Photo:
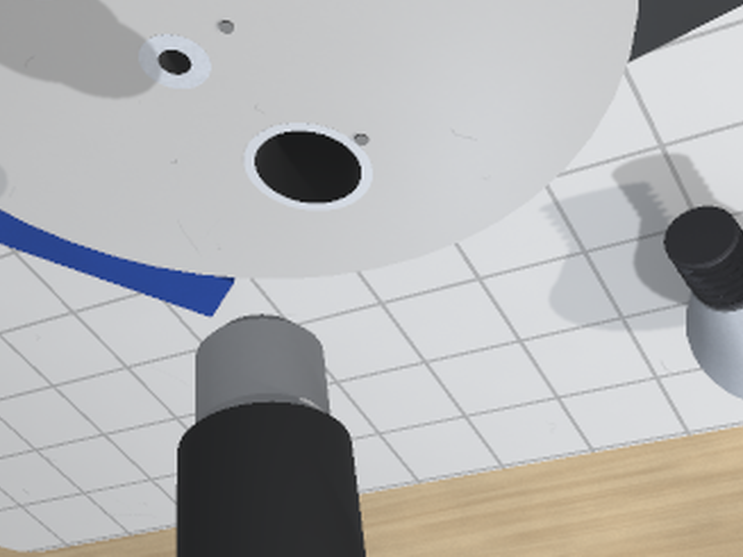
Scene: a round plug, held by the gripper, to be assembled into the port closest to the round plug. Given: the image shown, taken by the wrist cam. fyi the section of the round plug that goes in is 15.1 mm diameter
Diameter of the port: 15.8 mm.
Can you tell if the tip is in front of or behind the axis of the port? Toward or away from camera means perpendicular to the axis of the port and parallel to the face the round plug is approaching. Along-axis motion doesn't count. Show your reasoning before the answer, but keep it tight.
Tip at (258, 341), port at (307, 168)
Gap along the axis ≈ 33.8 mm
Pushed straight in, it lands at (297, 134)
Its miss has a component of 31.2 px toward the viewer
Scale that way ≈ 4.65 px/mm
Offset = 31.2 / 4.65 = 6.7 mm
Final answer: in front

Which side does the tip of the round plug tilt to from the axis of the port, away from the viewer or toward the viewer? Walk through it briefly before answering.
If it were straight, the round plug would be seen about 58° from end-on
It's seen about 55° from end-on
Its back end leans 58 - 55 = 3° toward the viewer, so its tip points away from the viewer
Final answer: away

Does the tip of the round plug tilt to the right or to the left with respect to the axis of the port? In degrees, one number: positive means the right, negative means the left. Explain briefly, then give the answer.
Tip at (258, 341)
20 mm back along its center line: (267, 504)
If it were straight, that would be at (227, 506)
The difference has a component of 39.6 px to the right
At about 9.54 px/mm, that's 39.6 / 9.54 = 4.2 mm
Its back end leans asin(4.2 / 20) = 12° that way, so its tip points to the left
Final answer: -12
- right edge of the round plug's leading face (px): (302, 342)
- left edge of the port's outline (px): (254, 157)
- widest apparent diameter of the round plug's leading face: 88 px
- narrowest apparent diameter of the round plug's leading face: 53 px
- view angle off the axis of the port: 49°
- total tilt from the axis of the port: 13°
